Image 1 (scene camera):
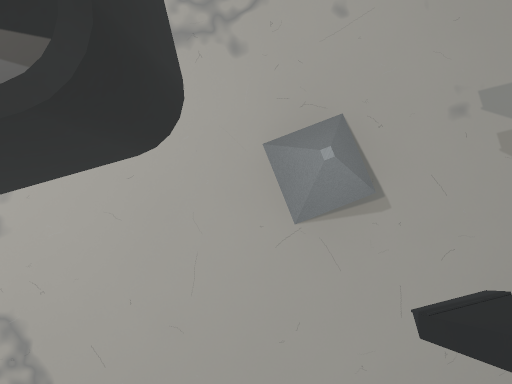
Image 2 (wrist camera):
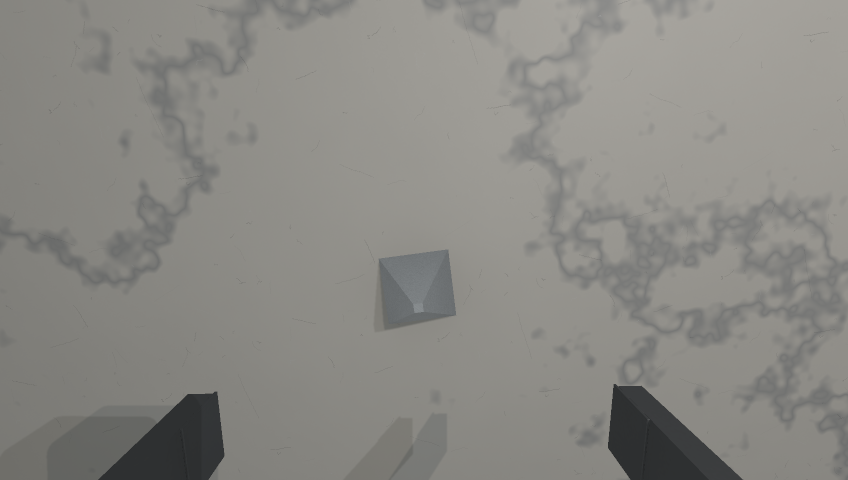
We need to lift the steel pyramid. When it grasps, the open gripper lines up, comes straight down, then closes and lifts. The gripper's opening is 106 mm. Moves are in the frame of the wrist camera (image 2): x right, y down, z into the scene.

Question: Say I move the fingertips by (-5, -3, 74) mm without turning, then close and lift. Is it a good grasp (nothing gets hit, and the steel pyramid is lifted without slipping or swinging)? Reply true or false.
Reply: false

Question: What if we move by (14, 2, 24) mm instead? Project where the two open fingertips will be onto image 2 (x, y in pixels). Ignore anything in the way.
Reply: (304, 394) and (616, 388)

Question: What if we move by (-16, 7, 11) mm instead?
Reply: (188, 428) and (538, 420)

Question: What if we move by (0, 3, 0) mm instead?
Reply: (221, 435) and (610, 427)
